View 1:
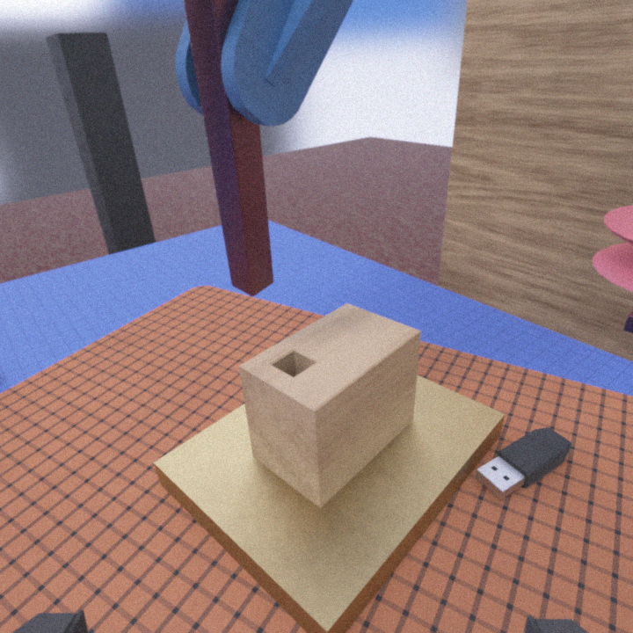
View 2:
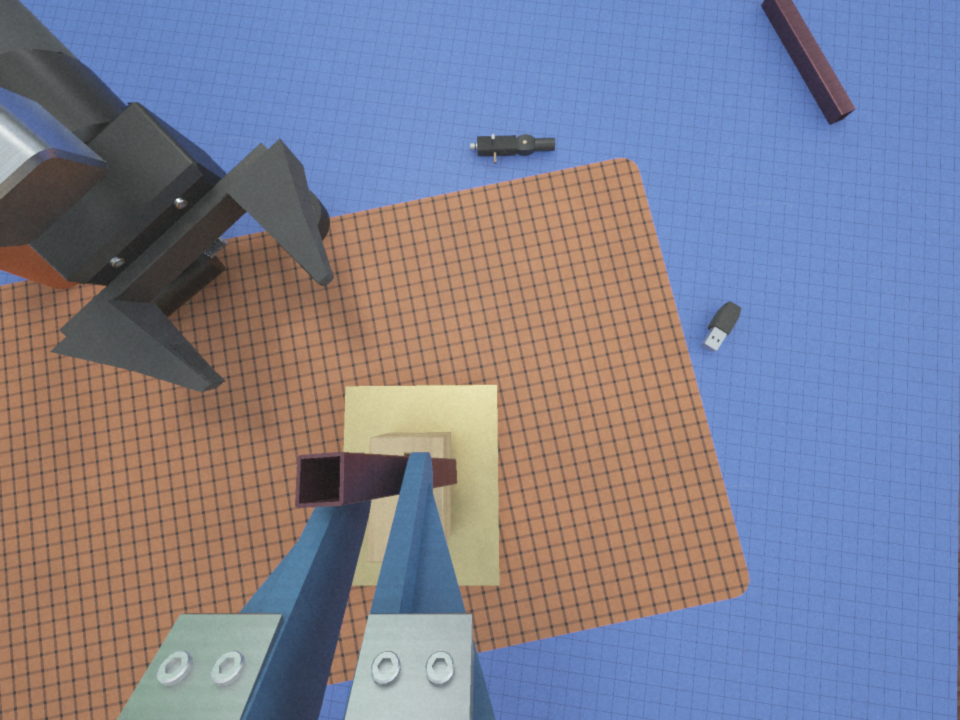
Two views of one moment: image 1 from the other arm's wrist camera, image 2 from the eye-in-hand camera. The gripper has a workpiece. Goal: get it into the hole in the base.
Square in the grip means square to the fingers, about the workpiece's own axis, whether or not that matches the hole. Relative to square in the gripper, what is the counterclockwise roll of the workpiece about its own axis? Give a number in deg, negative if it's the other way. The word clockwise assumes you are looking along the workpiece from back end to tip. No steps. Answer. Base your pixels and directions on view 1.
3.4

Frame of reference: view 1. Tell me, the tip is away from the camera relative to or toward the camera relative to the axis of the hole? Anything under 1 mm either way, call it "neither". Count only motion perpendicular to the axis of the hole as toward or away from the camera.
away

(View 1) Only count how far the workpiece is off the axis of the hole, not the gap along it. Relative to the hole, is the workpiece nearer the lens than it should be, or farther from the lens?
Farther

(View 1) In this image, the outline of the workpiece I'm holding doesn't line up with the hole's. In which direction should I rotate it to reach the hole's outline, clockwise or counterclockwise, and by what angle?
Clockwise, 4.0°.

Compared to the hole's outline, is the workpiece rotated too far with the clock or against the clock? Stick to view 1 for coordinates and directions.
against

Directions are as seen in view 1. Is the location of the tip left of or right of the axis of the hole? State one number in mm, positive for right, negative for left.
-10

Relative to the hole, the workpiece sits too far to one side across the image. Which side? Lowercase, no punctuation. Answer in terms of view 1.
left

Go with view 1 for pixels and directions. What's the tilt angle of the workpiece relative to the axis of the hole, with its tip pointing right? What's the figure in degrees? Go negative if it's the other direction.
-0.3

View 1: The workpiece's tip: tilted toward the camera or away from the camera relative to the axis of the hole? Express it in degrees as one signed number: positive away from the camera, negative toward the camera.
11.8
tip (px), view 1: (252,283)
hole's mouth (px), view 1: (293,362)
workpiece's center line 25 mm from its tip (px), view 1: (243,213)
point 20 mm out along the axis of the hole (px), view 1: (289,308)
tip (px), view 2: (444,472)
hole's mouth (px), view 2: (414,465)
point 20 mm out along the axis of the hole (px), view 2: (406,471)
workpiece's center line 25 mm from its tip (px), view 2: (426,473)
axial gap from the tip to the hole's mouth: 24 mm
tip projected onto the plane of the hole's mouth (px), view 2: (449,464)
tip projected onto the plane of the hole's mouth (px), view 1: (260,345)
